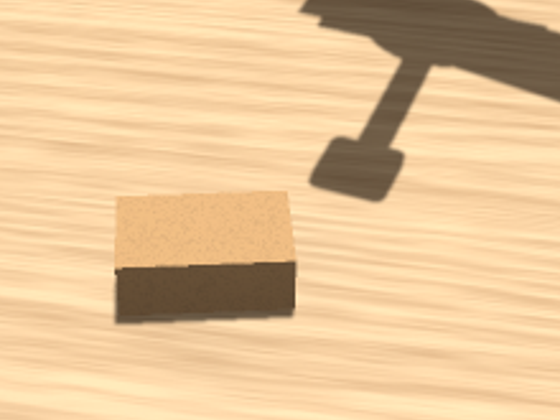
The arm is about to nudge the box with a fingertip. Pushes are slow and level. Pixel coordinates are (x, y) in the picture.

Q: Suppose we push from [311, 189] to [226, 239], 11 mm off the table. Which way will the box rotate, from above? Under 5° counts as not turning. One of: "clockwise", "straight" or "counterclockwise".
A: clockwise
